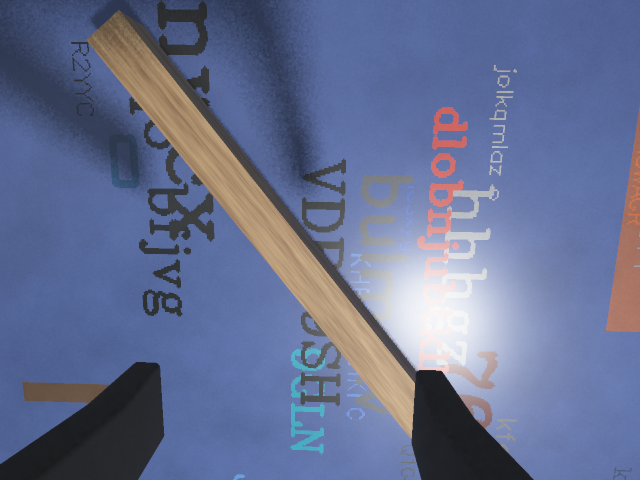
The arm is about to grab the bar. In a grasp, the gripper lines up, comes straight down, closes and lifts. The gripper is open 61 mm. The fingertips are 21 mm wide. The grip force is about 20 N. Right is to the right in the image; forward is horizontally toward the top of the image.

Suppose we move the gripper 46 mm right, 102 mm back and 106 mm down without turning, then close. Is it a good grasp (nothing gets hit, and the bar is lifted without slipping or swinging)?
No.

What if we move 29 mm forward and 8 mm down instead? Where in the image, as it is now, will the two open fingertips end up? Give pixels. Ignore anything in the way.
(165, 278) and (413, 283)

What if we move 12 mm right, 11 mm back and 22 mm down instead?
(231, 397) and (439, 403)

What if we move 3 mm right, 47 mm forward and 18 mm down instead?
(185, 199) and (419, 204)

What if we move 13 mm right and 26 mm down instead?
(237, 354) and (442, 359)
